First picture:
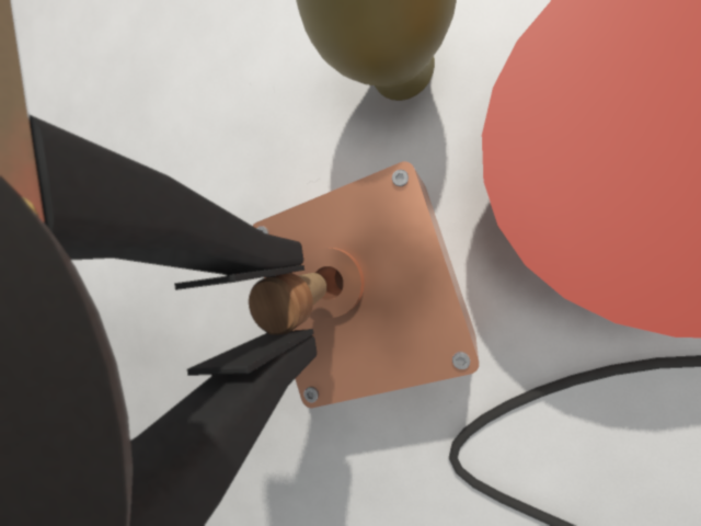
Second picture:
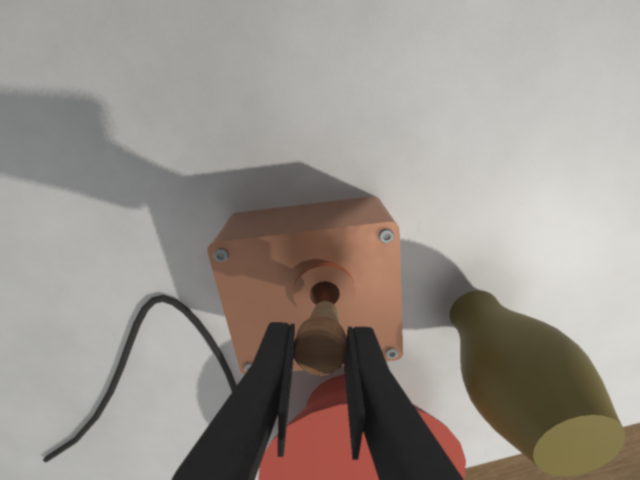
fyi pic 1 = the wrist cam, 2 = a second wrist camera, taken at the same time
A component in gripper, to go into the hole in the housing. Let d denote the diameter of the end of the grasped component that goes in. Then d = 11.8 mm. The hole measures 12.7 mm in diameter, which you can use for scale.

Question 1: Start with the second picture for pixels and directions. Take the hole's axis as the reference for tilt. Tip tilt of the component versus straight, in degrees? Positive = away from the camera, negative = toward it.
+5°

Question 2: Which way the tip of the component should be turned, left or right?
It should be turned to the left.

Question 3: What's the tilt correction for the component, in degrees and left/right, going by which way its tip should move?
6° left
